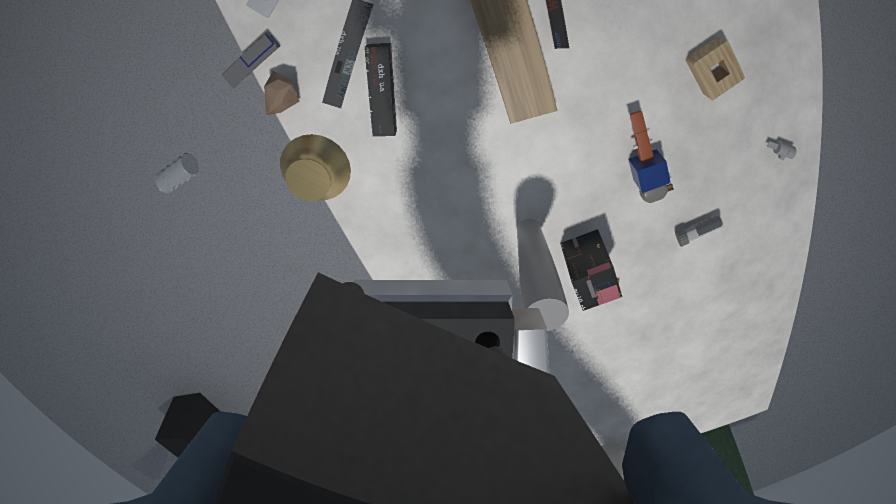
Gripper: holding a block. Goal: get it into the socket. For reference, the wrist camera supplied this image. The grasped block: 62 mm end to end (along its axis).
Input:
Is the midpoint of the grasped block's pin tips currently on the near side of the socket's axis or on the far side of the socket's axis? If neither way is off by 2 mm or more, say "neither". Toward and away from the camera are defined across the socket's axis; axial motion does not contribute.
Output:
Near side

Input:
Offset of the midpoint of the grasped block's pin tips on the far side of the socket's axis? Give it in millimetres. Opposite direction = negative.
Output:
-16.4

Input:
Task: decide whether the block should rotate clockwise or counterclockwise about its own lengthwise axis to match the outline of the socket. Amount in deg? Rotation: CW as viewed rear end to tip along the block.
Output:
28° counterclockwise

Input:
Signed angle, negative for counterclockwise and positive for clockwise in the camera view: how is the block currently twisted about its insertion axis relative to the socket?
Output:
28°

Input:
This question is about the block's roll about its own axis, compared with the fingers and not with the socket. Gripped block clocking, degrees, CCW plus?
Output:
-28°

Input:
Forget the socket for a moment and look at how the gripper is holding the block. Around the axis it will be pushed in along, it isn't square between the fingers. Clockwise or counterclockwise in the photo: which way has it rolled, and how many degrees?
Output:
clockwise, 28 degrees
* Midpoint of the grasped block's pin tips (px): [424, 328]
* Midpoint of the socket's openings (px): [426, 343]
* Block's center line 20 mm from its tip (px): [432, 374]
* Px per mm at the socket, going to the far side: 3.2
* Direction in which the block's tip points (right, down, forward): [-0.12, -0.25, 0.96]
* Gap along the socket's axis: 27.1 mm
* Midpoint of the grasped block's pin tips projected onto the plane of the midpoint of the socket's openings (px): [429, 288]
